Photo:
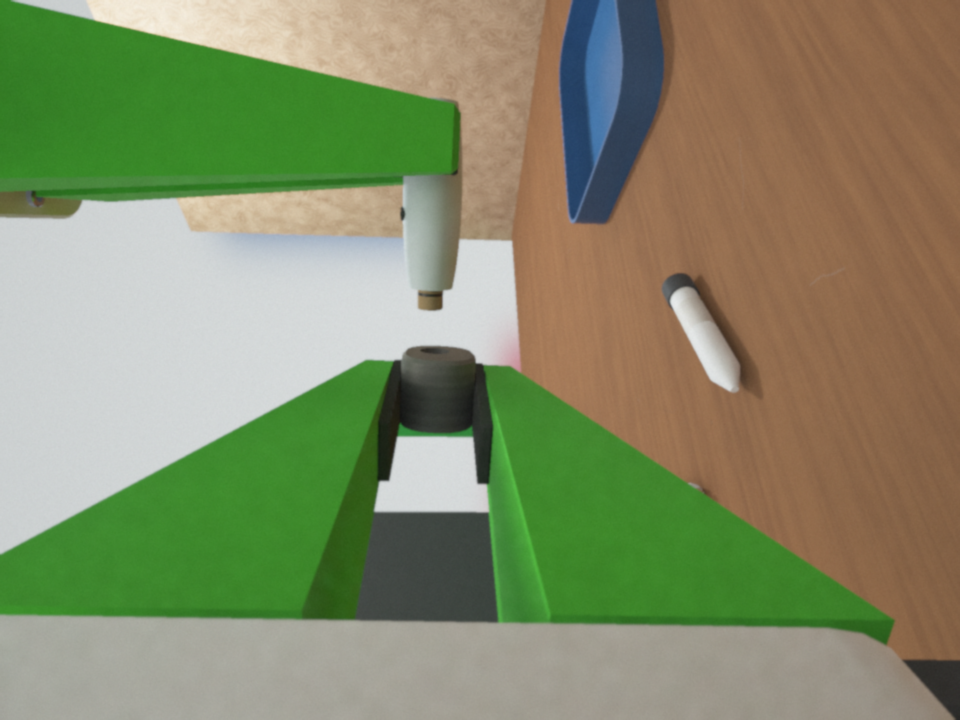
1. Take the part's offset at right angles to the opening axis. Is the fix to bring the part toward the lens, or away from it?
Toward the lens, 6 mm.

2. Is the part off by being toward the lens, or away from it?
Away from the lens, 6 mm.

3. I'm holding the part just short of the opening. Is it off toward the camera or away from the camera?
It's off away from the camera.

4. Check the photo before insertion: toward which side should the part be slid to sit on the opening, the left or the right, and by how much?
The right, 2 mm
